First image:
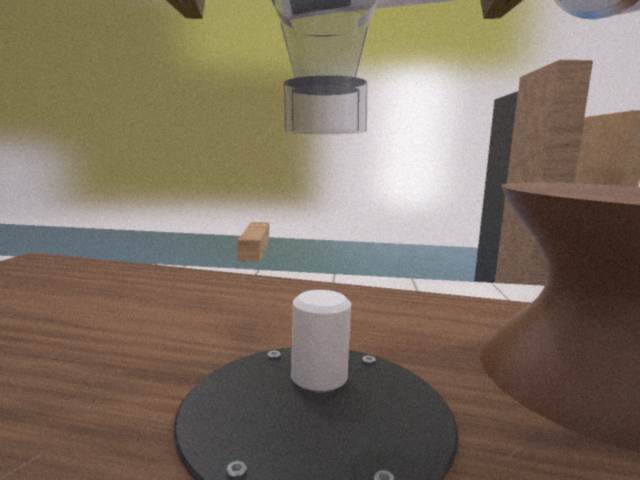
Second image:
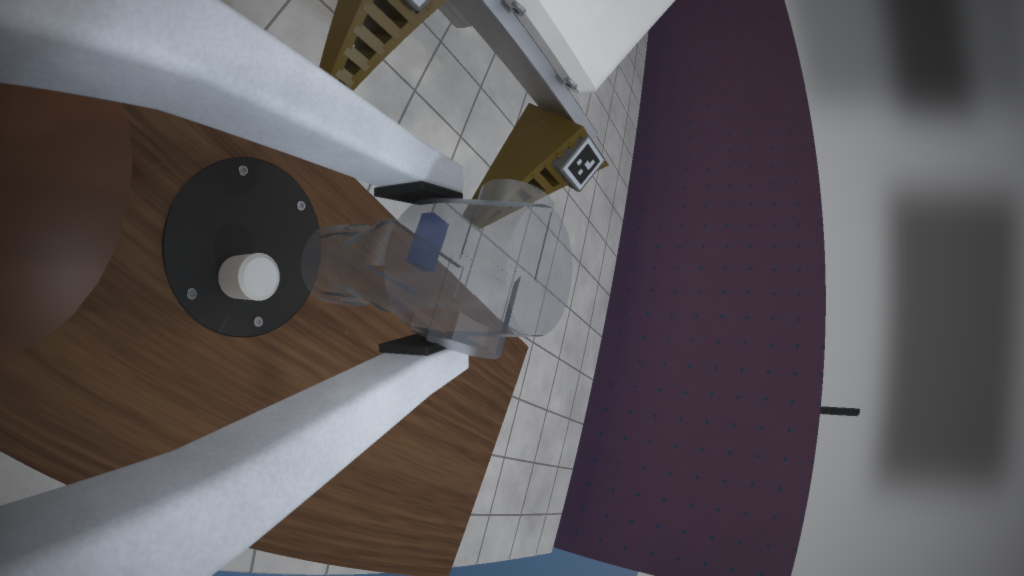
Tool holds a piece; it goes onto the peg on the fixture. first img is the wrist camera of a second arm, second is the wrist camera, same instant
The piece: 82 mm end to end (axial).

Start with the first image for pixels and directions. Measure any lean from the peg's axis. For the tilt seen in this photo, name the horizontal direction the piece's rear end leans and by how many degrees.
Left, 2°
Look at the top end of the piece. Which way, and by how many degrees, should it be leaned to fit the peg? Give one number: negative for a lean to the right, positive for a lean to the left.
-2°
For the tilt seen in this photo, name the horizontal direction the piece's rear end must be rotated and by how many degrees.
Right, 2°
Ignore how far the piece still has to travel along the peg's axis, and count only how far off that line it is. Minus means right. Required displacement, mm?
-1 mm
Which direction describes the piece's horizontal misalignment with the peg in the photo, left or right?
Left
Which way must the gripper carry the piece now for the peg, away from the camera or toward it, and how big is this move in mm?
Away from the camera, 5 mm.
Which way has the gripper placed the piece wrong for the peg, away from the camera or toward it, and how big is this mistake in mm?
Toward the camera, 5 mm.
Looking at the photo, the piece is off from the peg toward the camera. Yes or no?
Yes
